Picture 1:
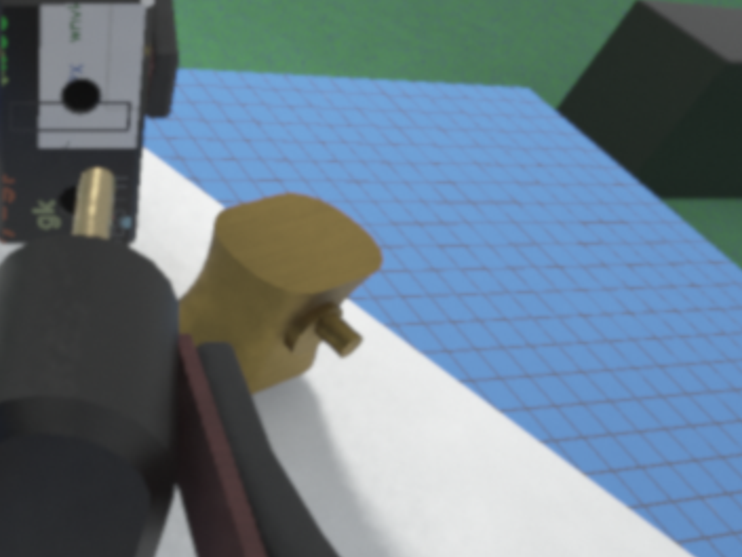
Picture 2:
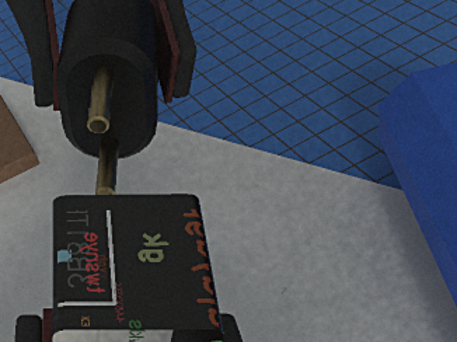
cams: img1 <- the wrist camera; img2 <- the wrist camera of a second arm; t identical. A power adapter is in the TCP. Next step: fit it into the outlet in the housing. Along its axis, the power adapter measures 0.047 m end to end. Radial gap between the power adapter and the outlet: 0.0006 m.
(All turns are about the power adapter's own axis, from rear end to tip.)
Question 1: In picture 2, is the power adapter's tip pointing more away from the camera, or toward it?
toward
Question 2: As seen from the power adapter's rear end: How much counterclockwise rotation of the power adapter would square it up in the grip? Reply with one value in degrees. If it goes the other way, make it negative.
6
